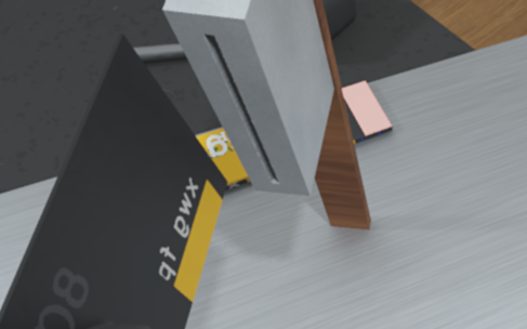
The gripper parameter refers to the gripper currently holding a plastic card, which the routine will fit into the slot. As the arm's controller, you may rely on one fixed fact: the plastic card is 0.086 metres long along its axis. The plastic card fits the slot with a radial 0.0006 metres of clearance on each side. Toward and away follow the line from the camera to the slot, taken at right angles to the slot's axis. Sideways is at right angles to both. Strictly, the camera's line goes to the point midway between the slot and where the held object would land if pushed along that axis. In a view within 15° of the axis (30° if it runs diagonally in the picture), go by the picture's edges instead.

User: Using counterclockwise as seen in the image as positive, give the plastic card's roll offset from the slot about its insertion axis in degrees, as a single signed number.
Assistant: 5

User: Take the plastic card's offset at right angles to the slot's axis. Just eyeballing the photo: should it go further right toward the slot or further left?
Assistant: It should go further right.

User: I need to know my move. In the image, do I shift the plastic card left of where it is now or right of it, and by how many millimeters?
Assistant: Right of it, 14.5 mm
